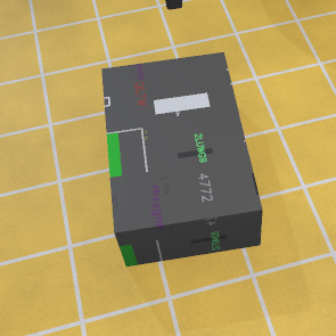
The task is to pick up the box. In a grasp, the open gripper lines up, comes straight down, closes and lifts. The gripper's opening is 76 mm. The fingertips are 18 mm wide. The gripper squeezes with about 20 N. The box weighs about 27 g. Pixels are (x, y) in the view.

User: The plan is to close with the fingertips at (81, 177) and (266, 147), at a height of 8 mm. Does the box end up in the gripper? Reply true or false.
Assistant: true
